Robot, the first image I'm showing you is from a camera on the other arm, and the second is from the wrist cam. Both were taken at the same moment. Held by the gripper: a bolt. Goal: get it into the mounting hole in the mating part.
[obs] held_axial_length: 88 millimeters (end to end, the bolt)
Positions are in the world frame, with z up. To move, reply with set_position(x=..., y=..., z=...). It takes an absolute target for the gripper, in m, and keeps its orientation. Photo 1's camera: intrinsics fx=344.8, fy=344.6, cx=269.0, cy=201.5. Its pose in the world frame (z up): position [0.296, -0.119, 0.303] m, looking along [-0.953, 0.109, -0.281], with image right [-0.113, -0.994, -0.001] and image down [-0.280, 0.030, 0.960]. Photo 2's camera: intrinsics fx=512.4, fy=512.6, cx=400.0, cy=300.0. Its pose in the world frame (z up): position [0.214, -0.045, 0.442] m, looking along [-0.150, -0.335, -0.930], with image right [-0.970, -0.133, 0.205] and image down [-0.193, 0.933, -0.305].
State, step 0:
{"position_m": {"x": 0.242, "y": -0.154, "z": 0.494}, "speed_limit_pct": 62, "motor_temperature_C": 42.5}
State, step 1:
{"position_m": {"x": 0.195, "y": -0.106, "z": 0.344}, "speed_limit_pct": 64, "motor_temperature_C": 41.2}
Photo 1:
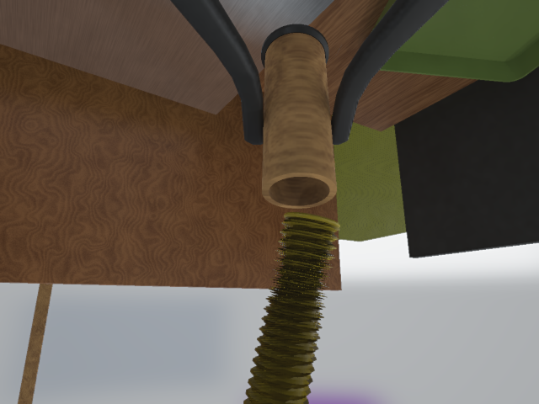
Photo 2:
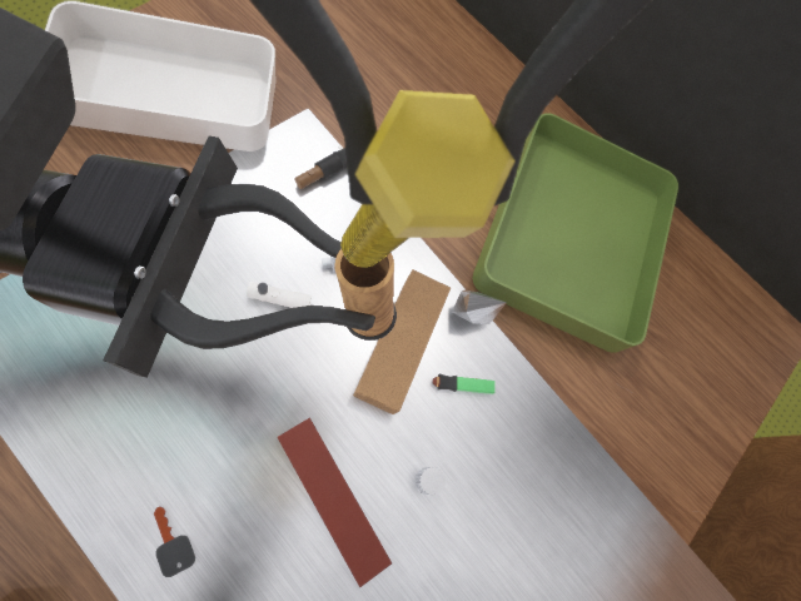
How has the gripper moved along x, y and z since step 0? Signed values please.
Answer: {"x": -0.047, "y": 0.048, "z": -0.150}
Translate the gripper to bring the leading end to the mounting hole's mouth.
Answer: set_position(x=0.193, y=-0.103, z=0.336)
